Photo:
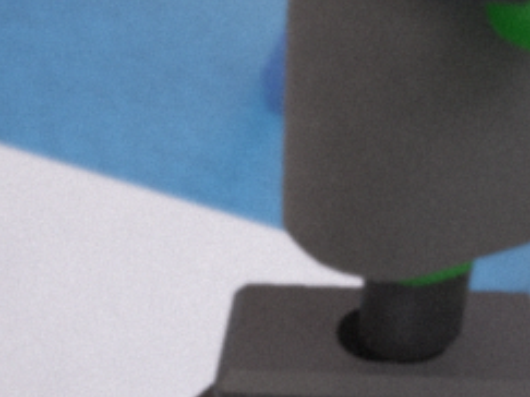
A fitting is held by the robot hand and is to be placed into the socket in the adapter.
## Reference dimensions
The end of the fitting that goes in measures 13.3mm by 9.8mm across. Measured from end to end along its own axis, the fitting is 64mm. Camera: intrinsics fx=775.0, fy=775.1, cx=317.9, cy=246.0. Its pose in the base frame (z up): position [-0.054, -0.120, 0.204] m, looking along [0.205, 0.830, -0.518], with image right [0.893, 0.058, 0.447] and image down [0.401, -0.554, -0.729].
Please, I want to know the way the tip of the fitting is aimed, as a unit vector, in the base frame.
[0.40, -0.01, -0.91]

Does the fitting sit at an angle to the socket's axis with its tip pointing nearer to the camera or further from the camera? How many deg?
Nearer, 3 degrees

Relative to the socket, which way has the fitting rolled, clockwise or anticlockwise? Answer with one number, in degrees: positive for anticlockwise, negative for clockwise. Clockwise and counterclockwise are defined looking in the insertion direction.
32

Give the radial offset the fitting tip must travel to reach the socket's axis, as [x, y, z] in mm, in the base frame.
[-1.8, -0.1, -0.9]

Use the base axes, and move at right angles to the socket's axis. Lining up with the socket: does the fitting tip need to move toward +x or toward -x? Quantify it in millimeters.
-x, 2 mm
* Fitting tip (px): [409, 330]
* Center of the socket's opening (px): [392, 333]
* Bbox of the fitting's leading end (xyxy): [360, 303, 458, 359]
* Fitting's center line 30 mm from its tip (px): [443, 99]
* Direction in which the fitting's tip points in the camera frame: [-0.05, 0.84, 0.55]
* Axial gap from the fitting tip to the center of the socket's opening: 1 mm
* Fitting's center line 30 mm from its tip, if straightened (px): [429, 104]
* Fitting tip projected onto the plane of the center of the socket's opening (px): [409, 333]
